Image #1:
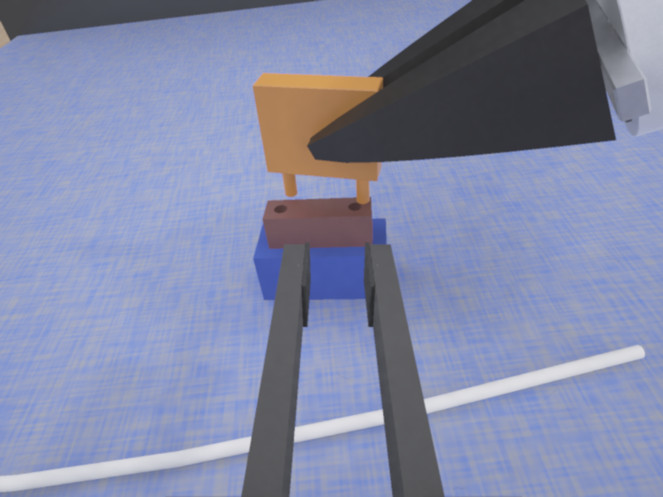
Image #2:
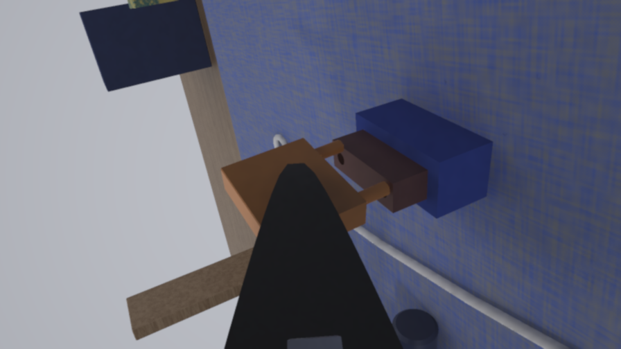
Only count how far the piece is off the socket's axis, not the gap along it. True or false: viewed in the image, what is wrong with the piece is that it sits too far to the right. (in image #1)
True
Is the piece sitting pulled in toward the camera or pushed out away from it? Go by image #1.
Pushed out away from the camera, 5.4 mm.
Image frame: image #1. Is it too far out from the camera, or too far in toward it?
Too far out from the camera, 5.4 mm.
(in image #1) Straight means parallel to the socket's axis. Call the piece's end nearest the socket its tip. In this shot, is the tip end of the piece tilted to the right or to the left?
It's tilted to the left.
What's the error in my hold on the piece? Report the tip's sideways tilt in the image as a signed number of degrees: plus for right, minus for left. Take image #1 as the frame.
-2°
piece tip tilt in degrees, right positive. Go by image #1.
-2
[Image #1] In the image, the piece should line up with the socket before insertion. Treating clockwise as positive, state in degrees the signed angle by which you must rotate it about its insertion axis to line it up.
-10°
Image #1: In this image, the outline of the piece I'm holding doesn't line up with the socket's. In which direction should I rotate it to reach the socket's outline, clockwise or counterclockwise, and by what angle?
Counterclockwise, 10°.
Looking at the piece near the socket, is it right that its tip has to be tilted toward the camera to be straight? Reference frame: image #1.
Yes
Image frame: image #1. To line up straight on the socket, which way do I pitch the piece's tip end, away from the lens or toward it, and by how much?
Toward the lens, 2°
